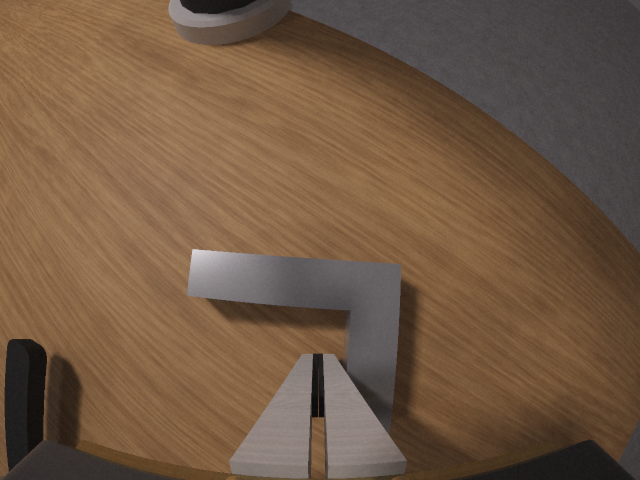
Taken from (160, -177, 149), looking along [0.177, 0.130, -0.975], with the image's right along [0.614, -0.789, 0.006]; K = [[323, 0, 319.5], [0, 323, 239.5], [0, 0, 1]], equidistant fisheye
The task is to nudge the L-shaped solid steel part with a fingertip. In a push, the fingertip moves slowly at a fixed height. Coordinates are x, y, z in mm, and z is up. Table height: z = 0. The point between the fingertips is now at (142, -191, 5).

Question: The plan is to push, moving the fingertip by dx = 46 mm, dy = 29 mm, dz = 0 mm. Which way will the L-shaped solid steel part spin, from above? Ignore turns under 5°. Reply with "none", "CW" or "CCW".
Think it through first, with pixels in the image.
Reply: The push goes from (318, 362) to (329, 243).
In the image, it goes mostly up.
The center of mass is at (322, 321).
The push's line passes through the center of mass.
Pushing up, through the center of mass, slides it with almost no turn.
Answer: none
